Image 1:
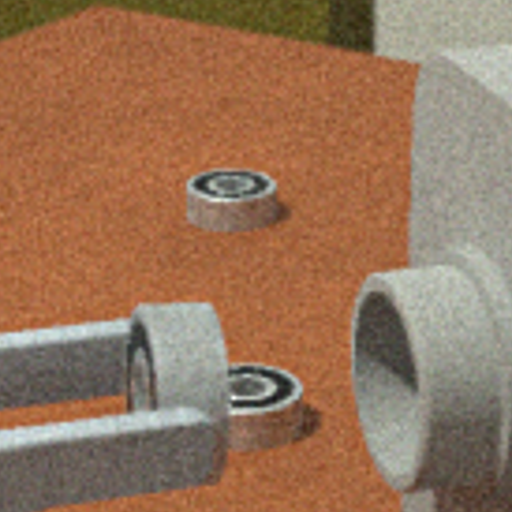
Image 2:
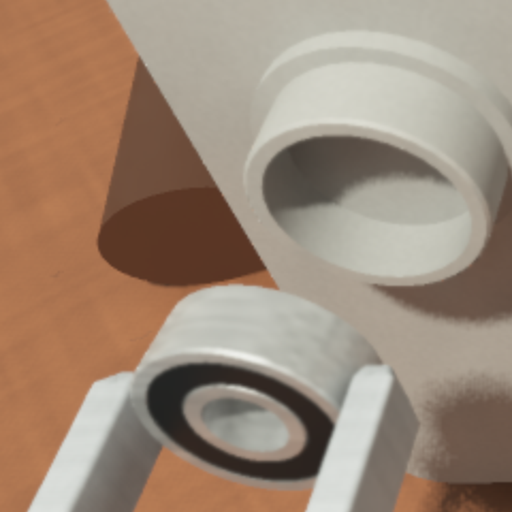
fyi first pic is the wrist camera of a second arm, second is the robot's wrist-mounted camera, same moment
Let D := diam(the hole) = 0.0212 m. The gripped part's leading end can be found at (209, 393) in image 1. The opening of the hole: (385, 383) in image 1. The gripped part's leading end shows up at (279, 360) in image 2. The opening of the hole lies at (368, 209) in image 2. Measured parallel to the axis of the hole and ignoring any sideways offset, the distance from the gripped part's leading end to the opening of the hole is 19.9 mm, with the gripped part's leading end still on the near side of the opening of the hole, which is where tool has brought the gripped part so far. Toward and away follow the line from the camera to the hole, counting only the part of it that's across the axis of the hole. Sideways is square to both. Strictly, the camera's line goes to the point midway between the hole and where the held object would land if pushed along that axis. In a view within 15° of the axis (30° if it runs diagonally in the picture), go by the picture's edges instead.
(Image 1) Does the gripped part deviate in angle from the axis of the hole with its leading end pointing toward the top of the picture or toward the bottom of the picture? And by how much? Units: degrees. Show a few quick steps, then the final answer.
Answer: Leading end at (209, 393)
10 mm back along its center line: (121, 398)
If it were straight, that would be at (122, 404)
The difference has a component of 7.0 px toward the top of the picture
At about 9.05 px/mm, that's 7.0 / 9.05 = 0.8 mm
Its tail end leans asin(0.8 / 10) = 5° that way, so its leading end points toward the bottom of the picture
Answer: down, 5°
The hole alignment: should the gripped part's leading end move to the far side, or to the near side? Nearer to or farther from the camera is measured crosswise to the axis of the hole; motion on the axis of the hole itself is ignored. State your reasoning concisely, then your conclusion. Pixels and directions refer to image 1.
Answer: Image 1: leading end at (209, 393), hole at (385, 383)
Image 2: leading end at (279, 360), hole at (368, 209)
Let g be the gap along the axis, d the offset away from image 1's camera, and s the offset downward in image 1
s ≈ -1.5 mm
In image 1 it looks 19.7 mm out along the axis: 0.95 g + 0.32 d = 19.7
In image 2 it looks -2.6 mm across the axis (right is positive): -0.51 d + 0.86 s = -2.6
Solving: g = 19.9 mm, d = 2.6 mm
Answer: near side
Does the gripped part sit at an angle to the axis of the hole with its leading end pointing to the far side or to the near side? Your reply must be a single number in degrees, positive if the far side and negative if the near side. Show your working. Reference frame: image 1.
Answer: If it were straight, the gripped part would be seen about 76° from end-on
It's seen about 77° from end-on
Its tail end leans 77 - 76 = 1° to the far side, so its leading end points to the near side
Answer: -1
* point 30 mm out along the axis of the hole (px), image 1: (127, 417)
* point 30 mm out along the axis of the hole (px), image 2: (276, 449)
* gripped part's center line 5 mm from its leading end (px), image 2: (257, 401)
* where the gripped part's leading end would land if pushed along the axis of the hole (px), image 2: (339, 210)
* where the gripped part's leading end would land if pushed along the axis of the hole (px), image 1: (376, 371)
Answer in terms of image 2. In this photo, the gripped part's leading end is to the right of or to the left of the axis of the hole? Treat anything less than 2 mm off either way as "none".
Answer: left
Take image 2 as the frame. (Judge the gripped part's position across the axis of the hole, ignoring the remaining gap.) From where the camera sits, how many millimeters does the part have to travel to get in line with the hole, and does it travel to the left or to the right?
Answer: 2.6 mm, to the right
